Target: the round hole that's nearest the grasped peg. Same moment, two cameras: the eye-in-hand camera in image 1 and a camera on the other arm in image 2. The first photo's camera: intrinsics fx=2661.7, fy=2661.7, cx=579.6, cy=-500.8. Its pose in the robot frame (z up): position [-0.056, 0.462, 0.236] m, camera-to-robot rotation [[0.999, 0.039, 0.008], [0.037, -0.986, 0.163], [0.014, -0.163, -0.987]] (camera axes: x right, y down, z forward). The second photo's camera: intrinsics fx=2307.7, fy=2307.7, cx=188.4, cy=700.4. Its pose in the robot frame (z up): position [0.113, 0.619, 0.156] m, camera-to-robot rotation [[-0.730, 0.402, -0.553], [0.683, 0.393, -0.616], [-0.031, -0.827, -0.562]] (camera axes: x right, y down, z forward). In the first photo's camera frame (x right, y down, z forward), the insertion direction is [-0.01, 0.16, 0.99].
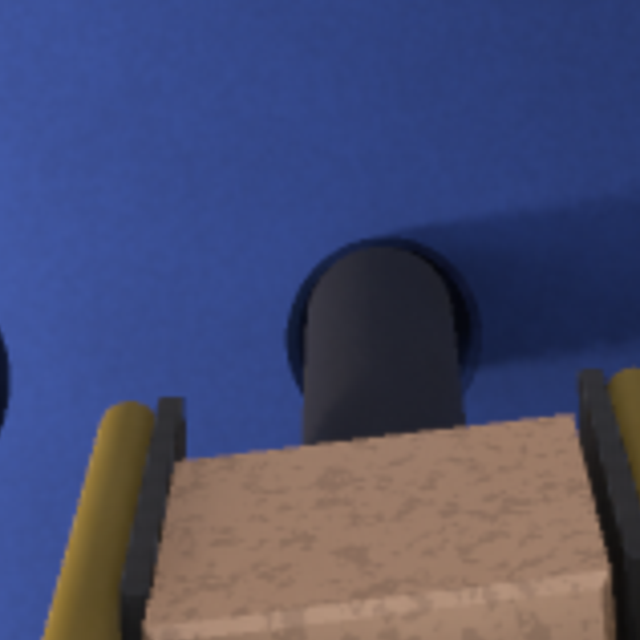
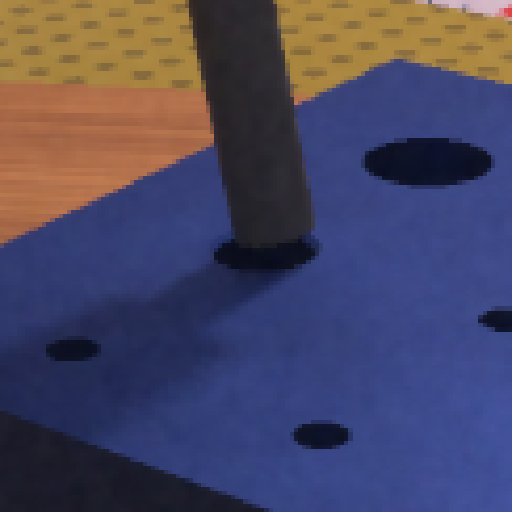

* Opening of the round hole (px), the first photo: (384, 337)
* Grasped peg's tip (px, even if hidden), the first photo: (379, 316)
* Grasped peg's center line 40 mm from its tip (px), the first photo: (388, 550)
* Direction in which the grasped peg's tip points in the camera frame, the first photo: [-0.09, 0.00, 1.00]
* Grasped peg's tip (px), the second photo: (275, 234)
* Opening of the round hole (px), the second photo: (264, 248)
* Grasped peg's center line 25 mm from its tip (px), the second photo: (235, 24)
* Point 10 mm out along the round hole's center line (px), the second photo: (263, 167)
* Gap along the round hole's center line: 2.2 mm
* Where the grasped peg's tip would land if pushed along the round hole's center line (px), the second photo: (275, 251)
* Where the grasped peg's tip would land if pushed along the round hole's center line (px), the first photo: (381, 312)
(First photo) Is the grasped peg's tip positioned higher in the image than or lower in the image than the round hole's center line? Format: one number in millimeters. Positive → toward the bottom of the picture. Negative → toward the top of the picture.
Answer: -1.7
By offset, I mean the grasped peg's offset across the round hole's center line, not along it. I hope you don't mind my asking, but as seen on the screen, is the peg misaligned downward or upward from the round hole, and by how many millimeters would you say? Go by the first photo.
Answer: Upward, 1.7 mm
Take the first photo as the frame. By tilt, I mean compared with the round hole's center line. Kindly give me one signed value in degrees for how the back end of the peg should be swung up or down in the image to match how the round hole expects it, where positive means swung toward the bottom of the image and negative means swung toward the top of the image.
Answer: -9.5°
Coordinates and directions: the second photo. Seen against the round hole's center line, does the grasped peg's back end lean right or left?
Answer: Left
